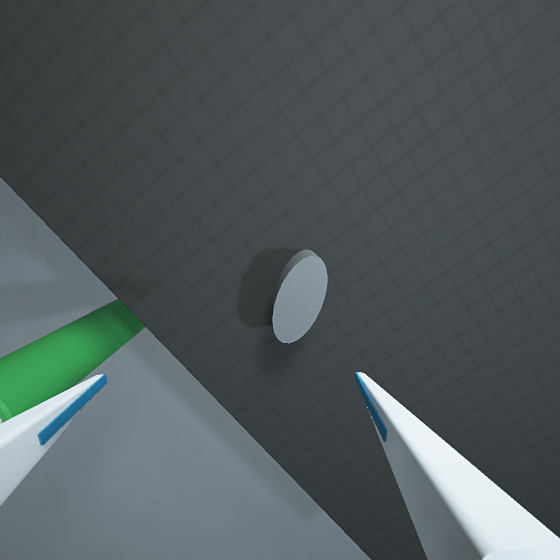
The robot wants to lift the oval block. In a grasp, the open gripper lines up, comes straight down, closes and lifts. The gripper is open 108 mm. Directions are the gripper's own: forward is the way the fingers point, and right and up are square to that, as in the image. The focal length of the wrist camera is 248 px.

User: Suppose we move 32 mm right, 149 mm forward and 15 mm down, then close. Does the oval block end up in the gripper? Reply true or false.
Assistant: true

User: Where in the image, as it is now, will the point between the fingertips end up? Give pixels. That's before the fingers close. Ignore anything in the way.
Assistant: [288, 300]

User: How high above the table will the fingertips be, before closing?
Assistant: 10 mm

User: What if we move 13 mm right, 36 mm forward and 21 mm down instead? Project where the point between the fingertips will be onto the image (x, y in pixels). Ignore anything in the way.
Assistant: [266, 370]

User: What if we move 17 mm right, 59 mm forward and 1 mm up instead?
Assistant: [273, 320]

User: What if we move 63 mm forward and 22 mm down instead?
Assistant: [248, 349]

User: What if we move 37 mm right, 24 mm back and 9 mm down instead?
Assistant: [326, 441]

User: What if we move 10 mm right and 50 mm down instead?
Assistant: [257, 466]

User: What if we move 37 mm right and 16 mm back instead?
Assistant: [321, 402]

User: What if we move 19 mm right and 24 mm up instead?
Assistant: [274, 325]

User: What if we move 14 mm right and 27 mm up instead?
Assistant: [263, 319]
